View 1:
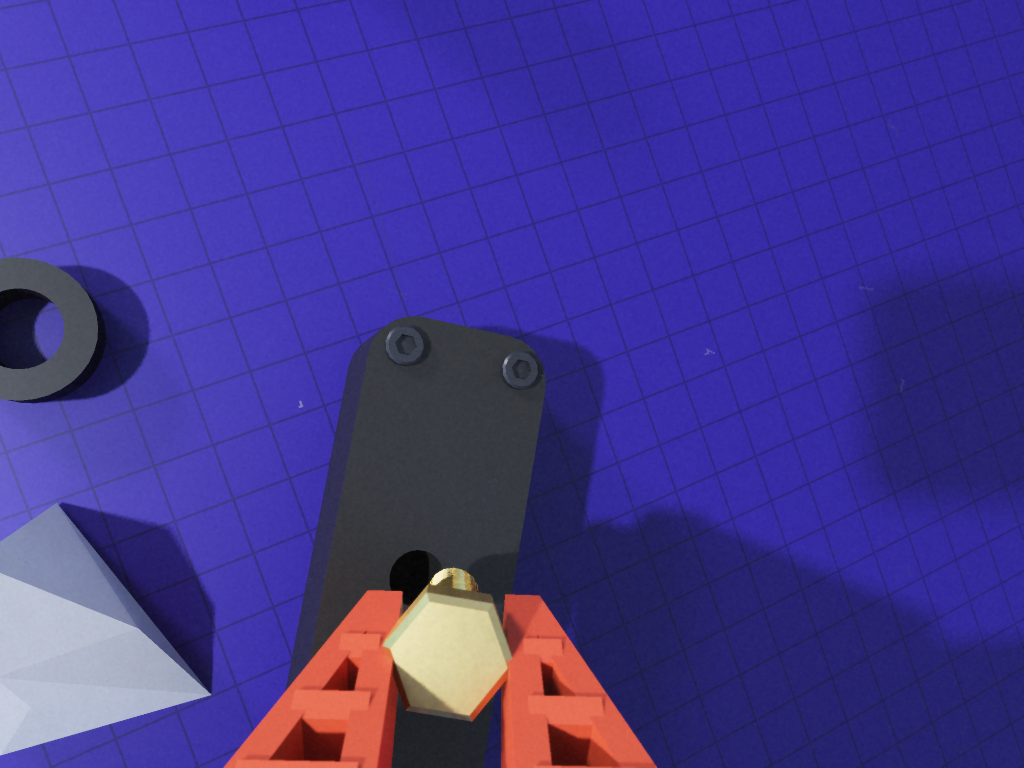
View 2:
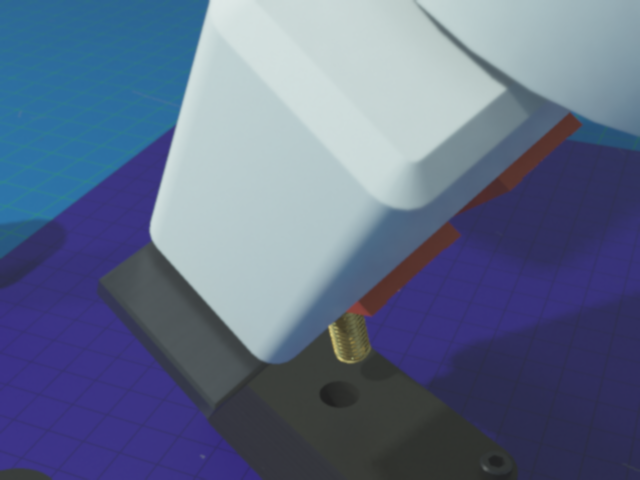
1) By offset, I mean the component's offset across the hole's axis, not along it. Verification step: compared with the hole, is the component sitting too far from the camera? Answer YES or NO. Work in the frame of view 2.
YES
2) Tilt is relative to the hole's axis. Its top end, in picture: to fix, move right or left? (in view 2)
right
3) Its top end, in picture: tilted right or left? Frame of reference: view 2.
left
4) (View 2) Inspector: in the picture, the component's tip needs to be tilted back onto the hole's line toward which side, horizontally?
Left
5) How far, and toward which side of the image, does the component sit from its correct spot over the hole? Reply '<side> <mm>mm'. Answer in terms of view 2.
right 2.8mm
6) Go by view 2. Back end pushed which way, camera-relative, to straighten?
Away from the camera.
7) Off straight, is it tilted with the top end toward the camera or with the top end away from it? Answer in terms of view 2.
Top toward
